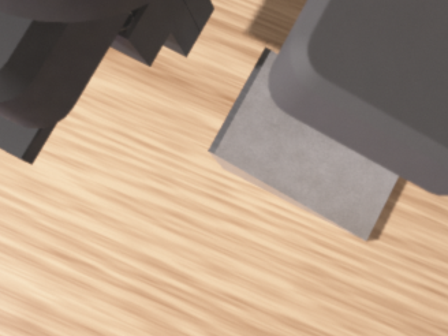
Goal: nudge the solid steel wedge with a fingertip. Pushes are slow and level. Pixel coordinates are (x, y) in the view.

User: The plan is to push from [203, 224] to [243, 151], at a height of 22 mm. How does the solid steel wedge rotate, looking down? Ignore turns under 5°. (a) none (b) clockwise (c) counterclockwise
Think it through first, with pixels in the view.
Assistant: In the view, it goes mostly up.
The center of mass is at [298, 141]. Projected to the push's height, it's at [295, 132].
The push's line passes left of the center of mass.
Pushing up, left of the center of mass, turns it clockwise.
Answer: b
